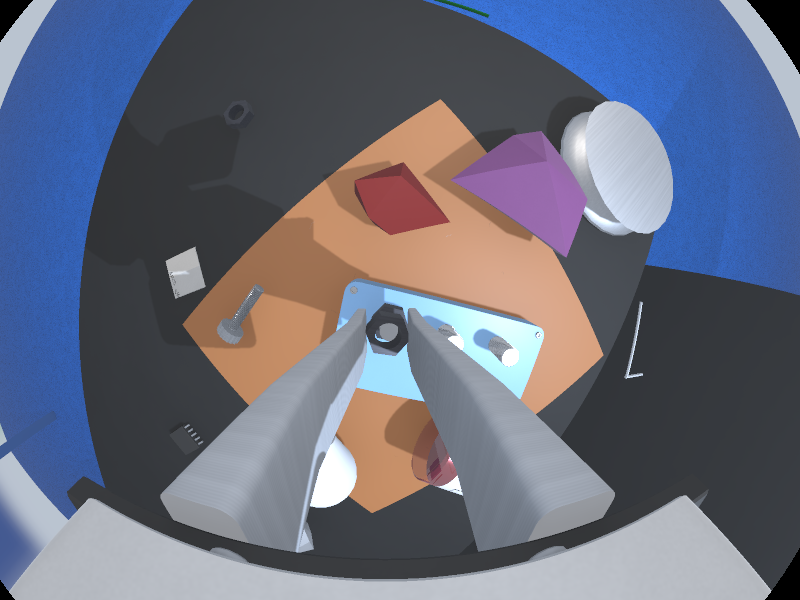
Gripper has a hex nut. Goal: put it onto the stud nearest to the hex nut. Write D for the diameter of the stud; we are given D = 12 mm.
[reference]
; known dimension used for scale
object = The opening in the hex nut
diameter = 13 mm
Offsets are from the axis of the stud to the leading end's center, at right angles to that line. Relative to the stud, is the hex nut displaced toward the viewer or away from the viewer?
Toward the viewer
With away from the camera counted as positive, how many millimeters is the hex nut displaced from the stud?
-2 mm
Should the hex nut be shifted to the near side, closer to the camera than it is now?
No
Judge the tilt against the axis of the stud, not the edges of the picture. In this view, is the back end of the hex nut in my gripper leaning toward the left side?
No
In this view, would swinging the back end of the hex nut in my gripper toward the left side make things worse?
No
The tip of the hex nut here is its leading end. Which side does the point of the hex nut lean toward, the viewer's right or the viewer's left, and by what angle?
The viewer's left, 8°
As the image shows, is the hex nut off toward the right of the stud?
No
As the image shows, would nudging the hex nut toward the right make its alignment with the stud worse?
No
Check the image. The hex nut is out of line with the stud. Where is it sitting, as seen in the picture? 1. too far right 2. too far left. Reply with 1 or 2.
2
